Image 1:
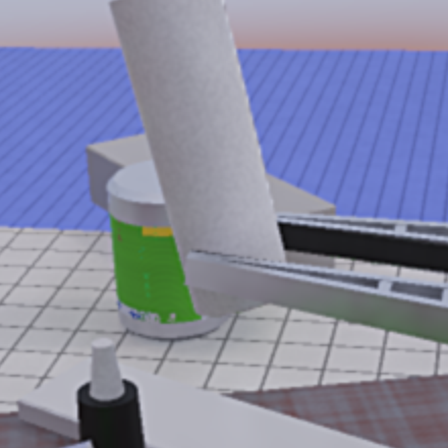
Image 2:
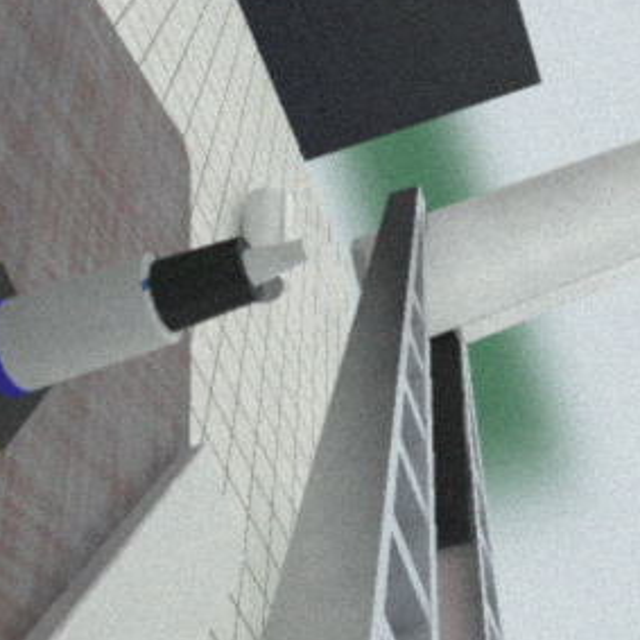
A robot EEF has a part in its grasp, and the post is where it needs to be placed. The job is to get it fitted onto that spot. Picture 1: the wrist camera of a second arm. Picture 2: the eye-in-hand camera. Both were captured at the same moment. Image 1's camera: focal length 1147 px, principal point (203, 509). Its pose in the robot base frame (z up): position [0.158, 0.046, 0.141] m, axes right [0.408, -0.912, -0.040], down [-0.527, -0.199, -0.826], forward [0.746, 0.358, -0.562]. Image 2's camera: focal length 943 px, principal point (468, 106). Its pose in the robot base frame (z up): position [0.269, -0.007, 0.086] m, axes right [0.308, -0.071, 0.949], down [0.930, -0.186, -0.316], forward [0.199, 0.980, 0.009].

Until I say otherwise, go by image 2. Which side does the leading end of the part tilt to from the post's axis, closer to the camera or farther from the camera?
closer

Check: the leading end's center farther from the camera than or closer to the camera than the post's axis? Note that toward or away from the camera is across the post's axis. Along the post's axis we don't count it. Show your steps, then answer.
Image 2: leading end at (370, 296), post at (306, 249)
Image 1: leading end at (243, 299), post at (102, 342)
Let g be the gap along the axis, d the offset away from image 2's camera, and s the offset downward in image 2
s ≈ 9.3 mm
In image 2 it looks 6.1 mm out along the axis: 0.98 g + 0.2 d - 0.01 s = 6.1
In image 1 it looks 22.8 mm across the axis (right is positive): -0.65 d + 0.76 s = 22.8
Solving: g = 11.3 mm, d = -24.2 mm
Final answer: closer

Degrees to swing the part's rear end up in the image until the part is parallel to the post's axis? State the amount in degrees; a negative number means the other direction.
-1

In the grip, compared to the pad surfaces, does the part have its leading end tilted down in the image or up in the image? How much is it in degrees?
5° up

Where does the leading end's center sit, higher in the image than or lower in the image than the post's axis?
lower

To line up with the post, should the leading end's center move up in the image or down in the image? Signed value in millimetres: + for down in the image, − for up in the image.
-9.3

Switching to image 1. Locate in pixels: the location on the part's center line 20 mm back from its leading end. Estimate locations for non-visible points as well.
(210, 173)

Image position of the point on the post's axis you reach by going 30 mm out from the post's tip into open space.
(85, 167)

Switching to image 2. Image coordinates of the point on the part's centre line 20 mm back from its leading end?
(504, 246)

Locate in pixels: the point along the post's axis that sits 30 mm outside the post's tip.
(484, 189)

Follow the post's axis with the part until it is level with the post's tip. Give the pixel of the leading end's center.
(291, 322)

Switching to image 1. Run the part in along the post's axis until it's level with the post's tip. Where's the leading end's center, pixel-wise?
(245, 362)

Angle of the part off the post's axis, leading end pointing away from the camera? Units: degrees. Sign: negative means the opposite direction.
-11

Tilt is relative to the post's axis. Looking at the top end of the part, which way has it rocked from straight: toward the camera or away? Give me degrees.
Away from the camera, 11°
